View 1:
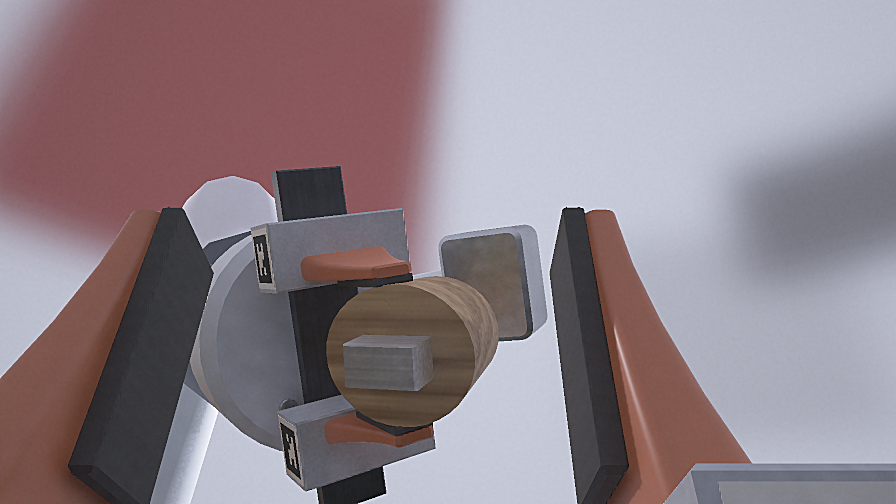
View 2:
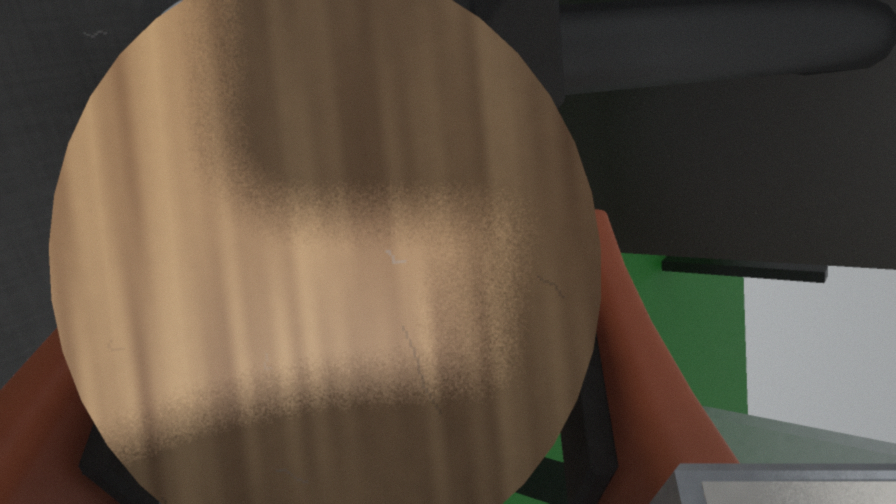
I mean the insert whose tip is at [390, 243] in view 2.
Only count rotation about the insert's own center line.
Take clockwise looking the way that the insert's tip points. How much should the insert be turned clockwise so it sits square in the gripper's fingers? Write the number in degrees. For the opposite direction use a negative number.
6
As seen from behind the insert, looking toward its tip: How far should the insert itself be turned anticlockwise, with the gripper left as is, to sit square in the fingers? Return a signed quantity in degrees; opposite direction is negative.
-6
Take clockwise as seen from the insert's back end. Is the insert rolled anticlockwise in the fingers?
yes
